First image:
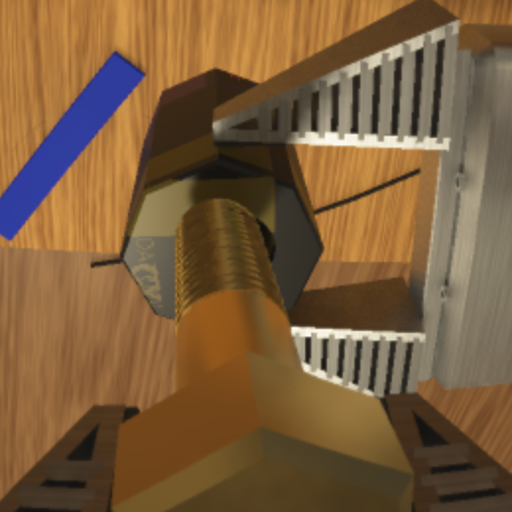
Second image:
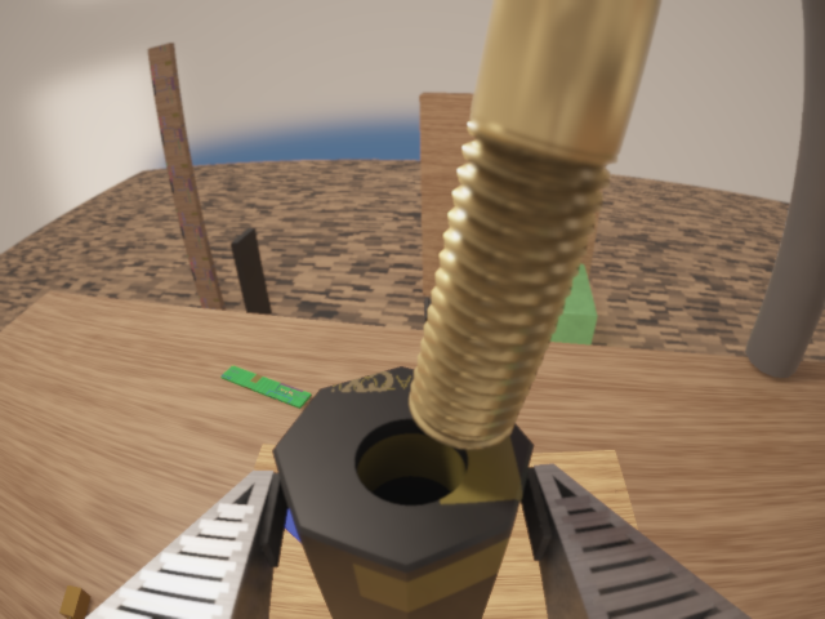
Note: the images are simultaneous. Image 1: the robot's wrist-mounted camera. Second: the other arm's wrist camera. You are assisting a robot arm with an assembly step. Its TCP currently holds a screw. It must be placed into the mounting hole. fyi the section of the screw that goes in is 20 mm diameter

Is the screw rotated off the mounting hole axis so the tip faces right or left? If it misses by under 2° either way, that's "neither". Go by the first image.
Left
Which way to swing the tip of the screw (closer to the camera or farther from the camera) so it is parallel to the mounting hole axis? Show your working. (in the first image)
If it were straight, the screw would be seen about 30° from end-on
It's seen about 21° from end-on
Its tail end leans 30 - 21 = 9° closer to the camera, so its tip points farther from the camera
=> Closer
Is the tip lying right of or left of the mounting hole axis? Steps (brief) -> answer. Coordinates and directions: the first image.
Tip at (217,237), mounting hole at (232,249)
Gap along the axis ≈ 9.2 mm
Pushed straight in, it lands at (216,218)
Its miss has a component of 14.3 px left
Scale that way ≈ 4.09 px/mm
Offset = 14.3 / 4.09 = 3.5 mm
=> Left
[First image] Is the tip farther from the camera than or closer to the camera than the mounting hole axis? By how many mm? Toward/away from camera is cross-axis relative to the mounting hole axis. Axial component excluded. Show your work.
The first image: tip at (217,237), mounting hole at (232,249)
The second image: tip at (461,409), mounting hole at (411,458)
Let g be the gap along the axis, d the offset away from the first image's camera, and s the offset to the right in the first image
s ≈ -3.5 mm
In the first image it looks -3.2 mm out along the axis: 0.52 g + 0.86 d + 0.02 s = -3.2
In the second image it looks 8.8 mm out along the axis: 0.63 g - 0.03 d - 0.78 s = 8.8
Solving: g = 9.2 mm, d = -9.2 mm
=> Closer, 9.2 mm
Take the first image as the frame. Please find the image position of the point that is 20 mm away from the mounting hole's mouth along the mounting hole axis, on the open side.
(235,295)
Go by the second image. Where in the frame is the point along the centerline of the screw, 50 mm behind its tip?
(546,128)
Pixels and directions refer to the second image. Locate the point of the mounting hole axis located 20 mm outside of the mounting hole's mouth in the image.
(410,378)
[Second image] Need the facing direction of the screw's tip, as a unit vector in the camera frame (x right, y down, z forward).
[-0.16, 0.81, 0.56]
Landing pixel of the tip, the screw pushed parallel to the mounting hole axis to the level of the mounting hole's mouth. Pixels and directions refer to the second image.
(458,442)
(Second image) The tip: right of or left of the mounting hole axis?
Right
